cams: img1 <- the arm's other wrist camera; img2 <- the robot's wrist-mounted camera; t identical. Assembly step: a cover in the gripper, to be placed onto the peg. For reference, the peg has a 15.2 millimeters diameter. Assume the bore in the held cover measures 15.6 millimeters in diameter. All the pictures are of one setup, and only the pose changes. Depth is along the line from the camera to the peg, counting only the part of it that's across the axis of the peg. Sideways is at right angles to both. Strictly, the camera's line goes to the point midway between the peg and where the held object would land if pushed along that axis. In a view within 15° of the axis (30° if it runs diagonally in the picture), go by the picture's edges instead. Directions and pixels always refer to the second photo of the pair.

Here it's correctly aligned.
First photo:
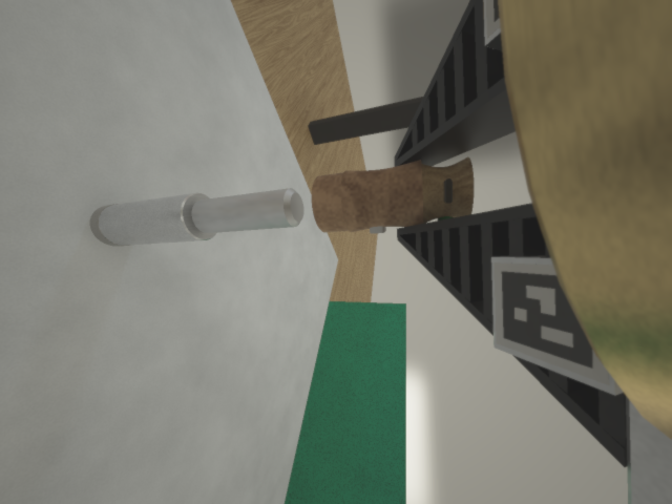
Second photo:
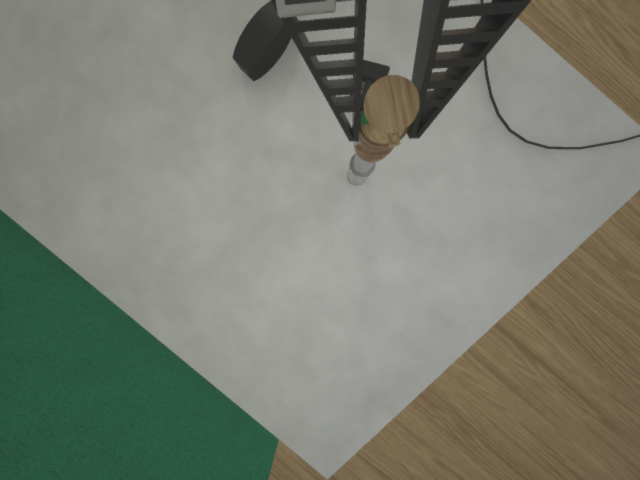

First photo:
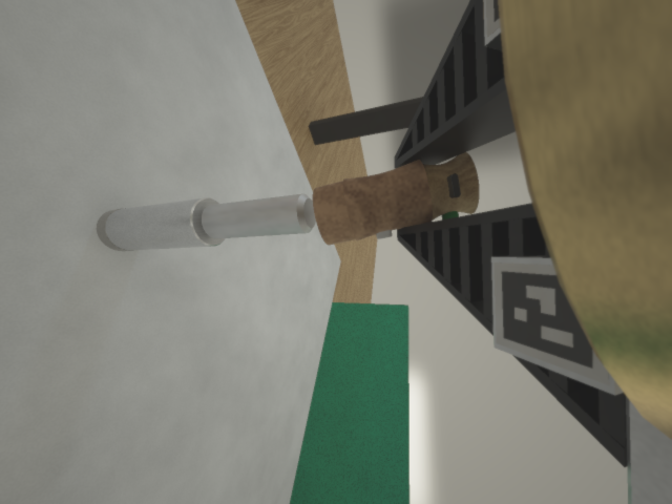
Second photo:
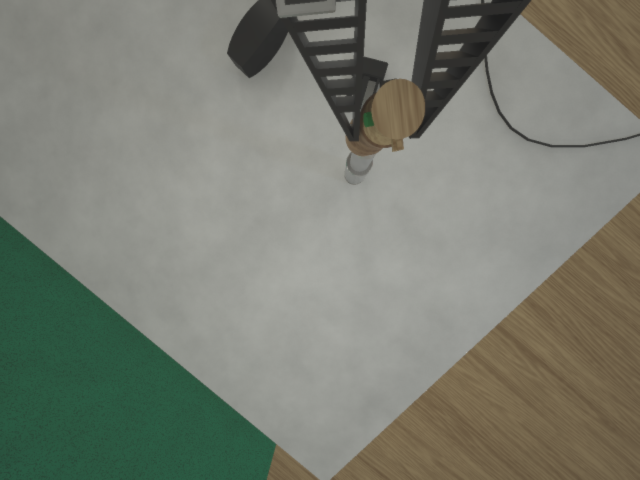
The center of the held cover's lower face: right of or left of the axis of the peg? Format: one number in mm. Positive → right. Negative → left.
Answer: -3.3
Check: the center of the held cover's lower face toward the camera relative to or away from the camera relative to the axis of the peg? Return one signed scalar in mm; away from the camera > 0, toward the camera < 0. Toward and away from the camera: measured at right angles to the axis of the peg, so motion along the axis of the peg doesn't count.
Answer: 2.2

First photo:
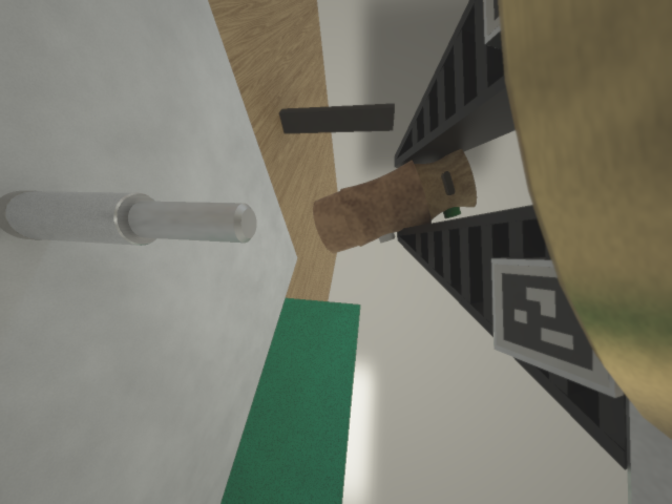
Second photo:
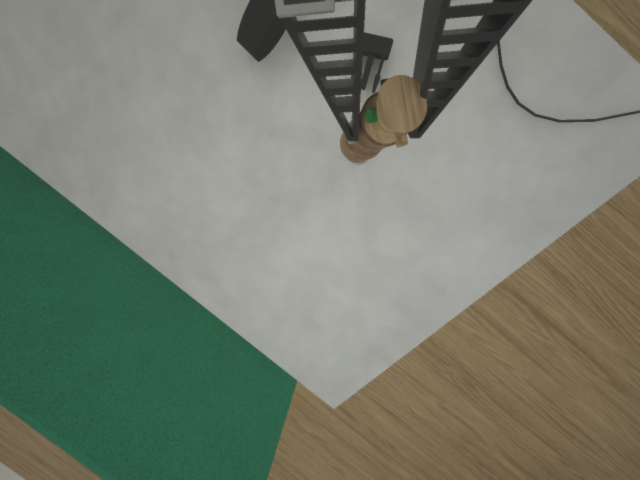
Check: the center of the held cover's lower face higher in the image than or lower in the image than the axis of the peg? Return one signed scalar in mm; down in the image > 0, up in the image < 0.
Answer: 4.1

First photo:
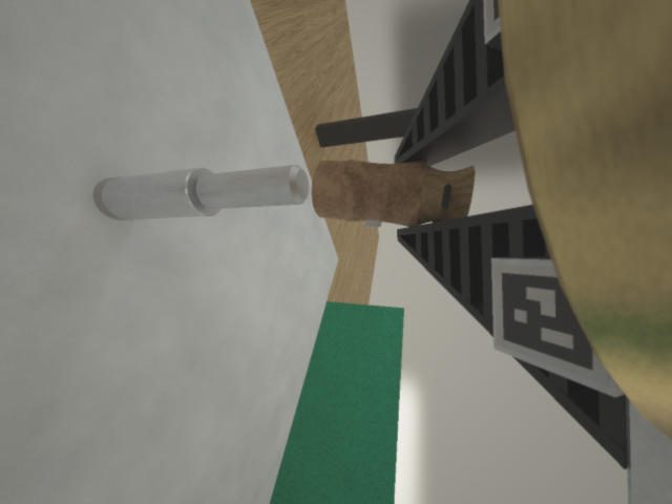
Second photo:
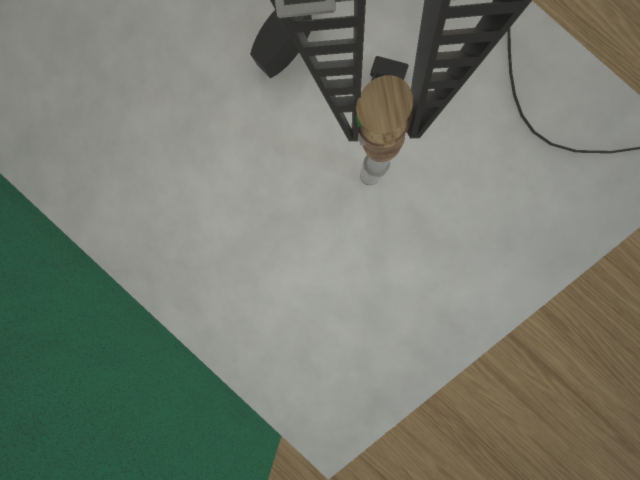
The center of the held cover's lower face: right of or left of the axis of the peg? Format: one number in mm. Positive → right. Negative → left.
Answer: -2.4
